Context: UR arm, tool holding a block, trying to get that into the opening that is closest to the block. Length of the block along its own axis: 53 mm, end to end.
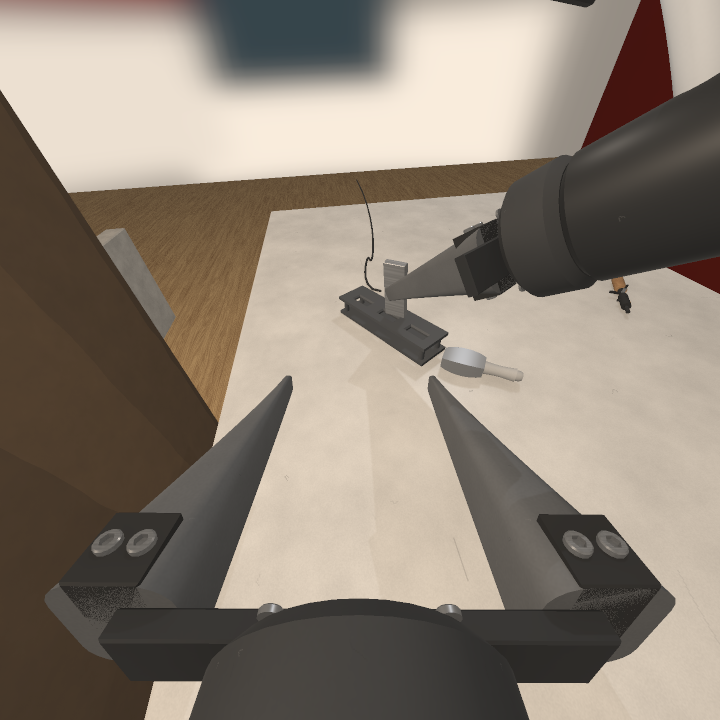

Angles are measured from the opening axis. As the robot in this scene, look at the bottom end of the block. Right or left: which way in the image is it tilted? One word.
right

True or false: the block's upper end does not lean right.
true

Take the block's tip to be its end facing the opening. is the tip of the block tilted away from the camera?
yes

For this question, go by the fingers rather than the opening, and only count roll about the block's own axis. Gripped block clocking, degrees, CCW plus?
+18.4°

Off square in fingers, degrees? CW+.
-18.4°

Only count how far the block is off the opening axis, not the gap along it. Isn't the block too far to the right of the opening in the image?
Yes

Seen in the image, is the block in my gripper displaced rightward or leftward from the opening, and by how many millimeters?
Rightward, 7.6 mm

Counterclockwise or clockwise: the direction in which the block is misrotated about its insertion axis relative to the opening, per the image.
counterclockwise
